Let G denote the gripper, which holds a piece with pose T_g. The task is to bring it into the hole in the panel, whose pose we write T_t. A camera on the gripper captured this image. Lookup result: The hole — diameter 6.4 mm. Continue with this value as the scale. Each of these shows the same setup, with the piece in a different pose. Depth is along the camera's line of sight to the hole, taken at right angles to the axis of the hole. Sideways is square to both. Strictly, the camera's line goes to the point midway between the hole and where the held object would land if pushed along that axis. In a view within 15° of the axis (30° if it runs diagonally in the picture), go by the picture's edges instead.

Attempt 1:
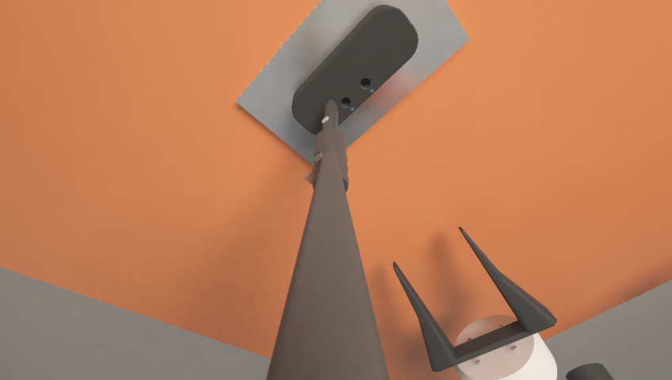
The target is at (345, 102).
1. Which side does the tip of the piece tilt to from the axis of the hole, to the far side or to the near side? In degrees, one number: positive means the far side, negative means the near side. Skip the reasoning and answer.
-6.9
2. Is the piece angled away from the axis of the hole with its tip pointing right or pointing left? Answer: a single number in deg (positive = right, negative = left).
5.1

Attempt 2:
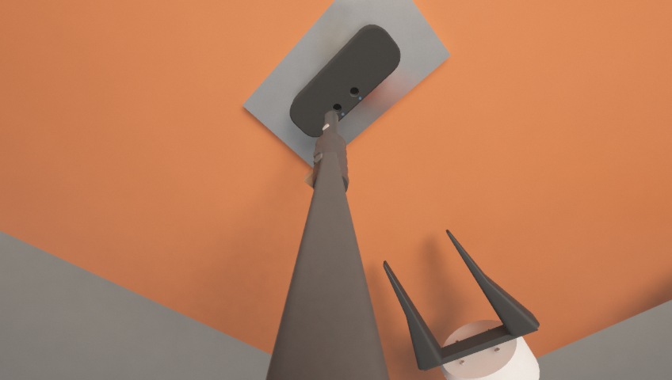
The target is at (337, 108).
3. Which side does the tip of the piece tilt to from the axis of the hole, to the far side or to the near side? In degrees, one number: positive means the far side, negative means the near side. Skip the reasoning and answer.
-4.6
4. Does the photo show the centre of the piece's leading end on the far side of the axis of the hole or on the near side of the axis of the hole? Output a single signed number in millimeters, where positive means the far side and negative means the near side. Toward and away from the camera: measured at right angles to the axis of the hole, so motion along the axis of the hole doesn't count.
-3
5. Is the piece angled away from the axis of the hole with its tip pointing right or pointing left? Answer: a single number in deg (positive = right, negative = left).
-0.3

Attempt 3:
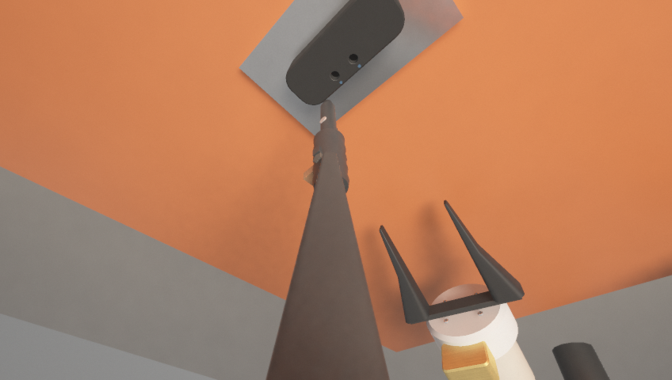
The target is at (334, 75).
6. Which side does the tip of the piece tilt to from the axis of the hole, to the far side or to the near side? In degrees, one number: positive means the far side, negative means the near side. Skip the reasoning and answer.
1.2
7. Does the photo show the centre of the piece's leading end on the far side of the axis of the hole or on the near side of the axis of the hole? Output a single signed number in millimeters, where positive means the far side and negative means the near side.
7
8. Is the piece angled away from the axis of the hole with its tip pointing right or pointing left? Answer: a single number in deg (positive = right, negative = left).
-6.3

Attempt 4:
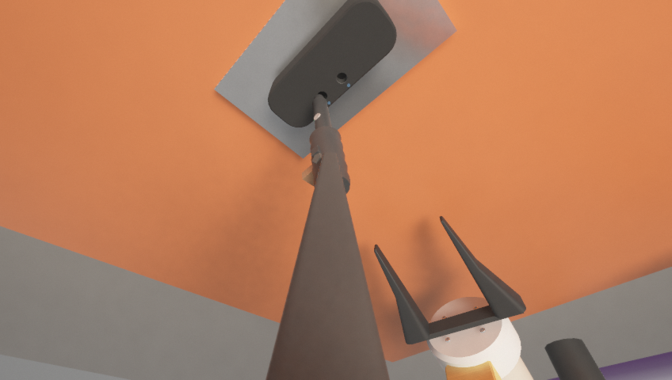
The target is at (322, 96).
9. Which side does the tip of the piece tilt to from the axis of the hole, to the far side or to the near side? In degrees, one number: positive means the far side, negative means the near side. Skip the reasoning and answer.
-2.5
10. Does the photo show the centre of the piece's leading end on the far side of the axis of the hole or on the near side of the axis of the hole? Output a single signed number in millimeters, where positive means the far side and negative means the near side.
1
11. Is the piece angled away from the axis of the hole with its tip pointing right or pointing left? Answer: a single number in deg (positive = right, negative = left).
-6.2

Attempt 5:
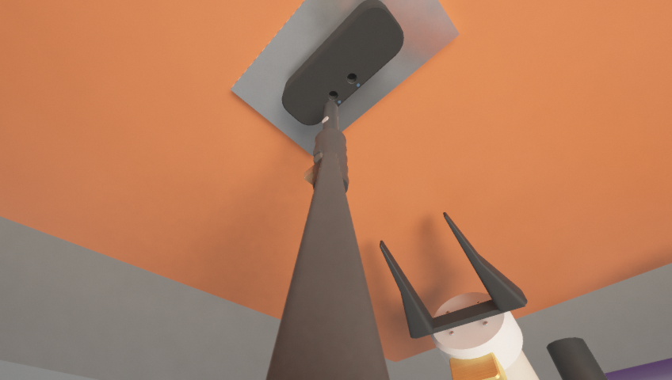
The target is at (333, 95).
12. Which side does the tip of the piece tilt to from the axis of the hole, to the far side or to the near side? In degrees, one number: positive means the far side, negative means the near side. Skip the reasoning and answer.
-1.0
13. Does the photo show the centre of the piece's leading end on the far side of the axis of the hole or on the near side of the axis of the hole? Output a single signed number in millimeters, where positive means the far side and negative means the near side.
0
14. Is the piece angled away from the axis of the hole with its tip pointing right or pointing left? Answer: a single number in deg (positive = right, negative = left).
0.0

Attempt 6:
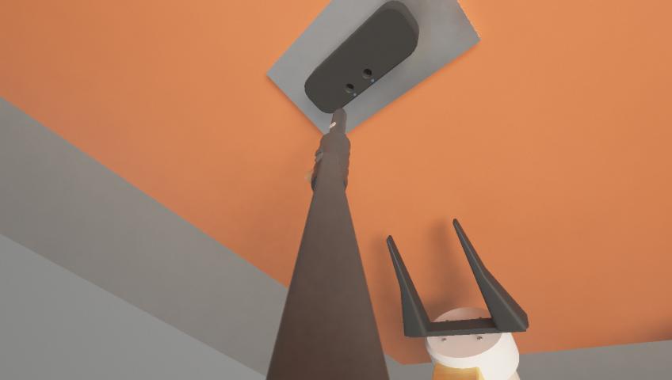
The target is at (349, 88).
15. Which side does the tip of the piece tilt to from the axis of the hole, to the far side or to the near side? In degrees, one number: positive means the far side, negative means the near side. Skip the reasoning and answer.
7.5
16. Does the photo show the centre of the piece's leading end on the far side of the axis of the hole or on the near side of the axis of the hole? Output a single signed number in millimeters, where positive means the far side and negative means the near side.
1
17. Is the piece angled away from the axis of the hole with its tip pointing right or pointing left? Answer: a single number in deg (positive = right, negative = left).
-6.9

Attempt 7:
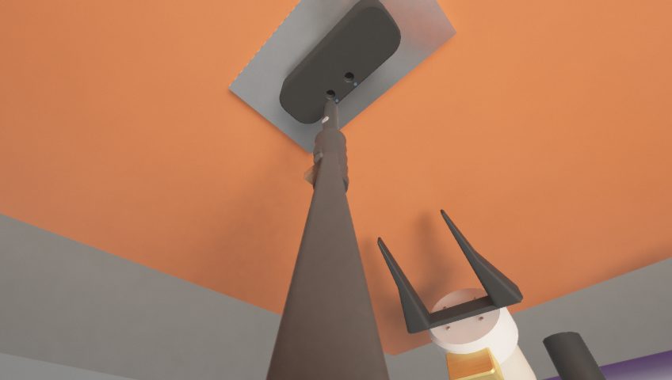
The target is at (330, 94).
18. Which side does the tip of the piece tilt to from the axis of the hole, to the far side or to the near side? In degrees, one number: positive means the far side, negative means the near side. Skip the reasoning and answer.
0.0
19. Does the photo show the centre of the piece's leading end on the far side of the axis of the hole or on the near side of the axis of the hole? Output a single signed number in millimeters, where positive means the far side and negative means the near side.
0
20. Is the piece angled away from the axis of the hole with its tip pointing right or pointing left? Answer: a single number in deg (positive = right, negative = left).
0.0

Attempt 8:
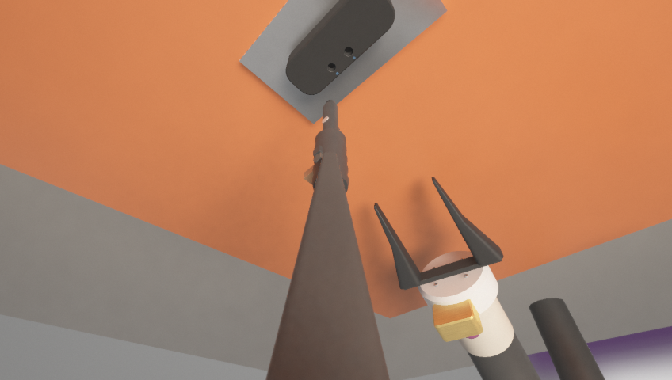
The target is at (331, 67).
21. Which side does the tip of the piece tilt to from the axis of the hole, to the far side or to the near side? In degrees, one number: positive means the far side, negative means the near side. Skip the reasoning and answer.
4.0
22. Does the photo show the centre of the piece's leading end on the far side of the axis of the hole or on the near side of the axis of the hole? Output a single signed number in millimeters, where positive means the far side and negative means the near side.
2
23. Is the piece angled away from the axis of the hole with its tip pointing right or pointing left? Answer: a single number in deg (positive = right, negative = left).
-0.9
